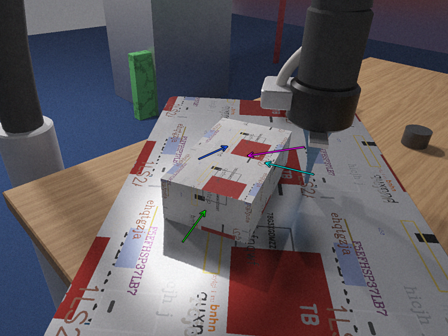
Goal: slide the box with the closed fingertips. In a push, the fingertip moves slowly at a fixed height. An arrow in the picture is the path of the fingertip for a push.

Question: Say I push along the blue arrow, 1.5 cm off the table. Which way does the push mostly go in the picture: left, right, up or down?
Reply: right

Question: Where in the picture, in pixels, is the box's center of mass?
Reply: [233, 170]

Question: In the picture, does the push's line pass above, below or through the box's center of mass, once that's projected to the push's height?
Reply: Above it

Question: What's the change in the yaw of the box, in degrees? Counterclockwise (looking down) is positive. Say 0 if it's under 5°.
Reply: -10
